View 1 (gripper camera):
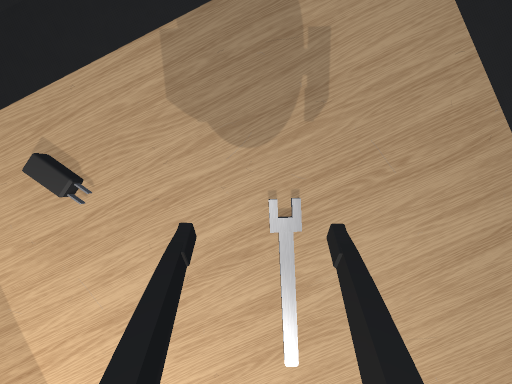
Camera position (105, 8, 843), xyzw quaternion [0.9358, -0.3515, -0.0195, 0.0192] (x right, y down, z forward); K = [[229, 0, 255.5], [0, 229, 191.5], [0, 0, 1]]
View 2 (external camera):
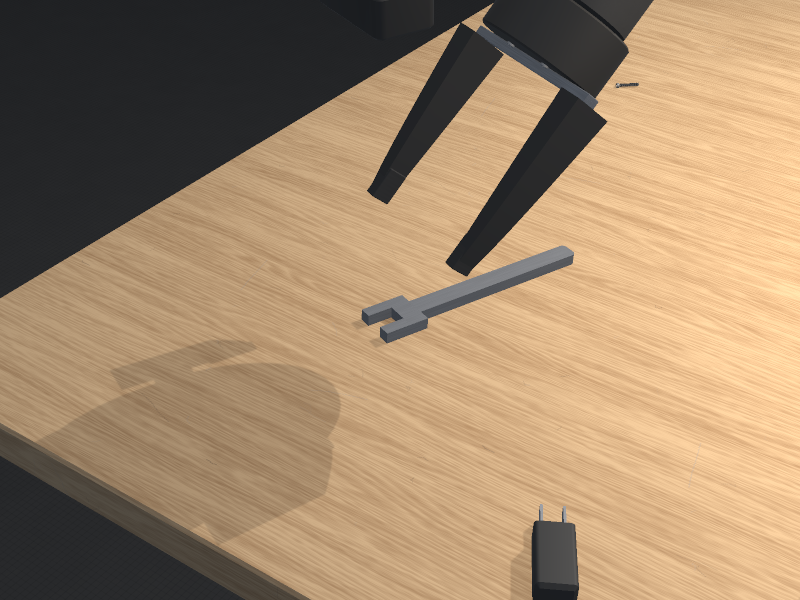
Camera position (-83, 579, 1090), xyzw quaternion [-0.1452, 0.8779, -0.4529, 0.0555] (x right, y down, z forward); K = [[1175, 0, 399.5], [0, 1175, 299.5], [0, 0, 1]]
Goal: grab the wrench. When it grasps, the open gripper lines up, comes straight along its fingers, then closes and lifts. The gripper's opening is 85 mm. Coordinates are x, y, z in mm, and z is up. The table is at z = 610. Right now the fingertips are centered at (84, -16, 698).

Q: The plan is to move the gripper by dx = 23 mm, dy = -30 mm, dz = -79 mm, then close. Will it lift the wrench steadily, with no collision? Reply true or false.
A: true
